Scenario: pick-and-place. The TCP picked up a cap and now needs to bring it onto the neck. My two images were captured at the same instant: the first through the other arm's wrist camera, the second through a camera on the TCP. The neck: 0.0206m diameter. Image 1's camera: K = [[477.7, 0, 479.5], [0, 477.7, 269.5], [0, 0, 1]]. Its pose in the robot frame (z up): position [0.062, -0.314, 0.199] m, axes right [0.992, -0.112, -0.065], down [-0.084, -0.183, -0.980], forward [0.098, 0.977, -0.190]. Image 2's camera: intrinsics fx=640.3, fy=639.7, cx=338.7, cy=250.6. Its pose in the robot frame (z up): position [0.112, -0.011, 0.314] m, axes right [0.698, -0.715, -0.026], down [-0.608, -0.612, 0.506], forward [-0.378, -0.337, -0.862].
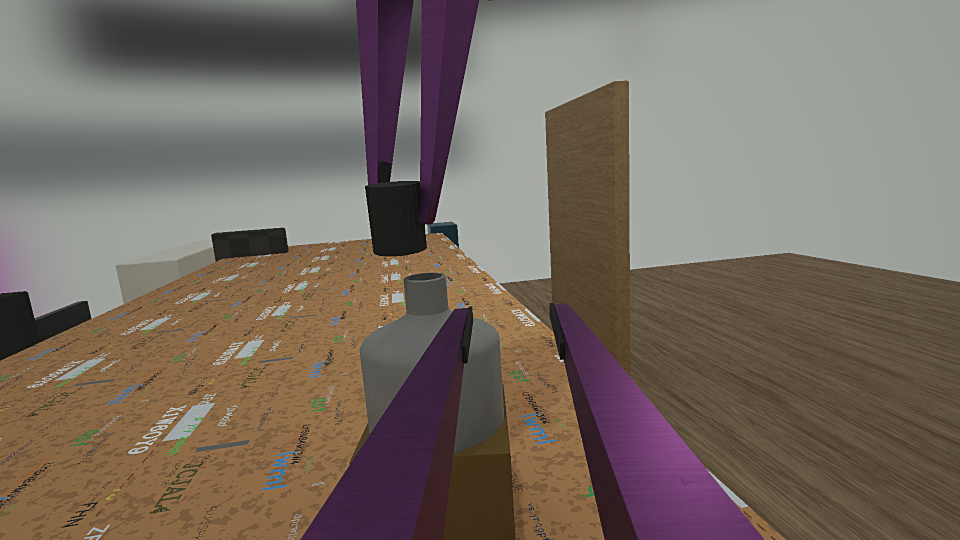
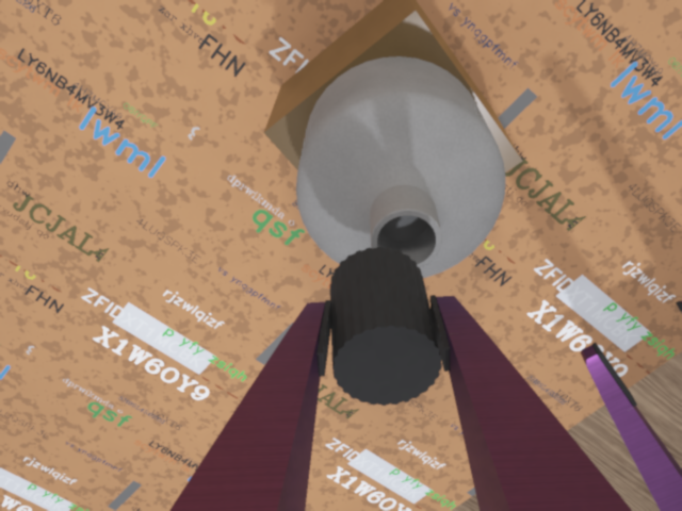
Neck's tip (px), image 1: (424, 276)
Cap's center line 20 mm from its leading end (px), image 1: (395, 208)
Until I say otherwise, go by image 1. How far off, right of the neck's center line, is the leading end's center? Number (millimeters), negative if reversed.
-10.4
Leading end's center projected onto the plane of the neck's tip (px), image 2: (375, 259)
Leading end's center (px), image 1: (400, 249)
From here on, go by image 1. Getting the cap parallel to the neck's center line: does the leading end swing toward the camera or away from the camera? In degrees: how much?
5° toward
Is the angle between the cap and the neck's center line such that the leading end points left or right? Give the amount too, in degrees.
1° right
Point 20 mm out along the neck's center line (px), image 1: (421, 235)
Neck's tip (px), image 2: (406, 241)
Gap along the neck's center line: 13.8 mm
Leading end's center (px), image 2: (376, 285)
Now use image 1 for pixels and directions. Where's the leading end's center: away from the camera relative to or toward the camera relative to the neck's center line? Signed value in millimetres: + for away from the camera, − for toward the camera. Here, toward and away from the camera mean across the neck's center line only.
+2.4
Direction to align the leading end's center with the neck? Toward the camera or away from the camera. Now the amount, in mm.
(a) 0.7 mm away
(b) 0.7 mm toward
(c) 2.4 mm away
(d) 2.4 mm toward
d
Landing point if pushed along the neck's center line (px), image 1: (403, 277)
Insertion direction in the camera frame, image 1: [0.06, 0.98, 0.19]
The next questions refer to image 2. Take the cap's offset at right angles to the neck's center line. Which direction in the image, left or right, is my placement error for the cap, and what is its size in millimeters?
Left, 9.4 mm
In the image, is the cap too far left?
Yes
